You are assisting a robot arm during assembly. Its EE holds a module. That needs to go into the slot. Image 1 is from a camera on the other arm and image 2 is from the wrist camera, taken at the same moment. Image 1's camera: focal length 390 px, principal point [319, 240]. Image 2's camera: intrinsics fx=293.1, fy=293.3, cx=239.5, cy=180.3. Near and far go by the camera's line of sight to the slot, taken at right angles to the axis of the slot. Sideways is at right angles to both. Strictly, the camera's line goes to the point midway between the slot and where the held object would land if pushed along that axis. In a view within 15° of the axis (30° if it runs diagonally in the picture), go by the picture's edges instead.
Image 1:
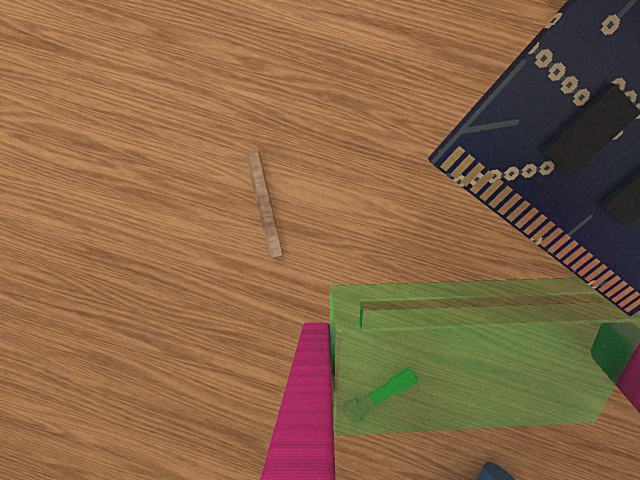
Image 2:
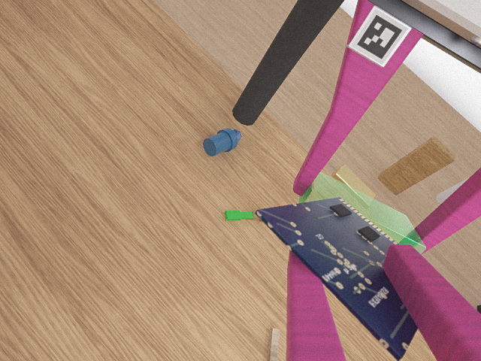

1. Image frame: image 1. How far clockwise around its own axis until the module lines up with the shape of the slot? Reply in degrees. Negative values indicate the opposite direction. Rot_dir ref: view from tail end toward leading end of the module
-0.9
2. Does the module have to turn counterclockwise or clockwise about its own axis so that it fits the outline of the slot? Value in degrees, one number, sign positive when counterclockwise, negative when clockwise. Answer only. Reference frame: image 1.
0.9
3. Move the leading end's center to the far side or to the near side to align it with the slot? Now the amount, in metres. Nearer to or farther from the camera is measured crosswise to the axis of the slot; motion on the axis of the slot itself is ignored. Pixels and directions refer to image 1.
0.0095 m to the far side
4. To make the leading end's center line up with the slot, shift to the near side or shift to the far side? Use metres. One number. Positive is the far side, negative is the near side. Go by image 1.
0.0095
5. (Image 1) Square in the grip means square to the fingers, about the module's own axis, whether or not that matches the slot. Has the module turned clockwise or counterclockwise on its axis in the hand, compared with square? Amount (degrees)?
34.3° clockwise
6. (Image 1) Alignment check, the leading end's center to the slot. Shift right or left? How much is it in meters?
0.0066 m left
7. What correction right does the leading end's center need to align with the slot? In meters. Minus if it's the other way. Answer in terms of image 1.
-0.0066
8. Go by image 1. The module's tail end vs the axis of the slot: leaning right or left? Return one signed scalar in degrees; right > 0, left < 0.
30.4
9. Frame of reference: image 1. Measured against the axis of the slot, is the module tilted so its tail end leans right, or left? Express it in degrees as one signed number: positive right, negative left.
30.4
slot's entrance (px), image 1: [483, 300]
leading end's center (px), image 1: [540, 247]
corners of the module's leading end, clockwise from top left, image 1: [429, 160], [622, 309], [628, 315], [432, 164]
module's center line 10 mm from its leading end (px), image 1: [595, 201]
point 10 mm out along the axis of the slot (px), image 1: [493, 260]
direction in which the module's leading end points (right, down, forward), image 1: [-0.59, 0.70, 0.41]
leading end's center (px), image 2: [385, 235]
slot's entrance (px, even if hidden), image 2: [361, 229]
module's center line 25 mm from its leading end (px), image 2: [365, 246]
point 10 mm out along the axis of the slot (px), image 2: [365, 241]
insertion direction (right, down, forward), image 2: [0.20, -0.39, 0.90]
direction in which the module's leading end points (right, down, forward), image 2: [0.66, -0.02, 0.75]
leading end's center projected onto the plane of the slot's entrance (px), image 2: [375, 212]
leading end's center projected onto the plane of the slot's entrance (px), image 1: [510, 340]
